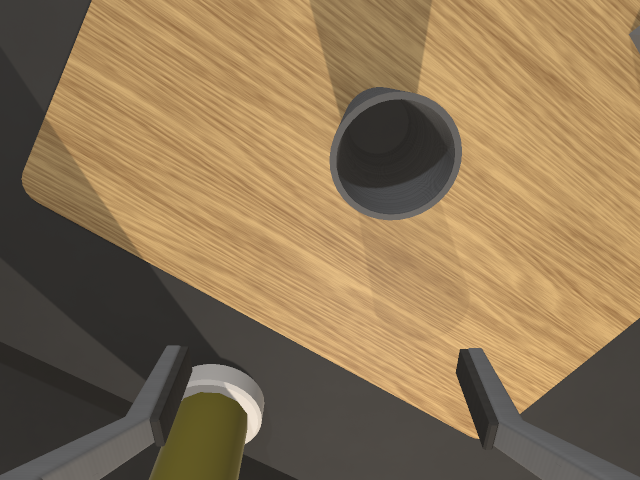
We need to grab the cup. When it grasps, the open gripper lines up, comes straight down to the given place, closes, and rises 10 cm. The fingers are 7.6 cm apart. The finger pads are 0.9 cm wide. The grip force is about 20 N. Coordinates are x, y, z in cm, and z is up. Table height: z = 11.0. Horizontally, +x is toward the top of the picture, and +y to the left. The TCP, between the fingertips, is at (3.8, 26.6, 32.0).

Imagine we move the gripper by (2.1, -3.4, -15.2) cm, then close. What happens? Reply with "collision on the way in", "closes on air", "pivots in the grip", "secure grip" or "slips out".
secure grip

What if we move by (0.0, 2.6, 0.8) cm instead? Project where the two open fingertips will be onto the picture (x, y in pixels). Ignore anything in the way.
(85, 378) and (366, 380)

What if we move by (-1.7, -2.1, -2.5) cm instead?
(275, 347) and (491, 349)

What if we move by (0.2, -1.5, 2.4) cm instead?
(226, 422) and (549, 425)
